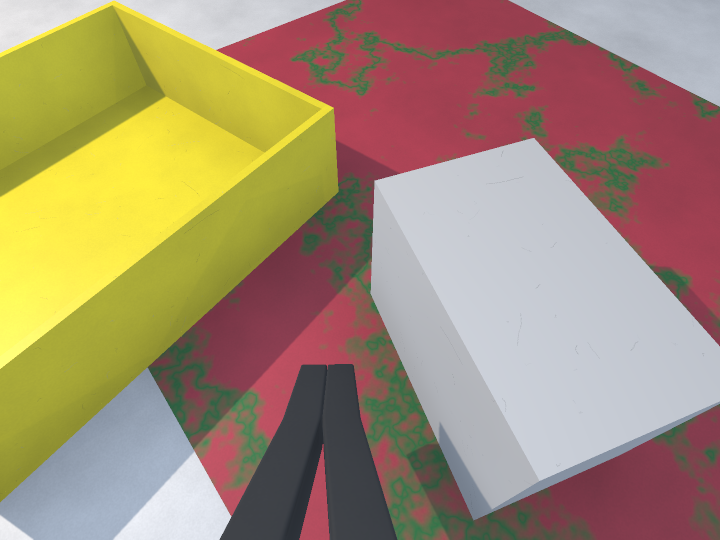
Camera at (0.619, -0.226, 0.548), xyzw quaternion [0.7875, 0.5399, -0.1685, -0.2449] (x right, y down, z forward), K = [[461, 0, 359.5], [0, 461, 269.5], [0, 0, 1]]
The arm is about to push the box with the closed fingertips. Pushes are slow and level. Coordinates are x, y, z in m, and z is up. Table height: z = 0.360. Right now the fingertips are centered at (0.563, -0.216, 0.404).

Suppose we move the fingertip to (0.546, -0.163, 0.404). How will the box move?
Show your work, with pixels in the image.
The push goes from (327, 378) to (448, 288).
In the image, it goes mostly right.
The center of mass is at (504, 325). Projected to the push's height, it's at (509, 317).
The push's line passes above the center of mass.
Pushing right, above the center of mass, turns it clockwise.
Answer: It slides, and turns clockwise by about 10° (seen from above).
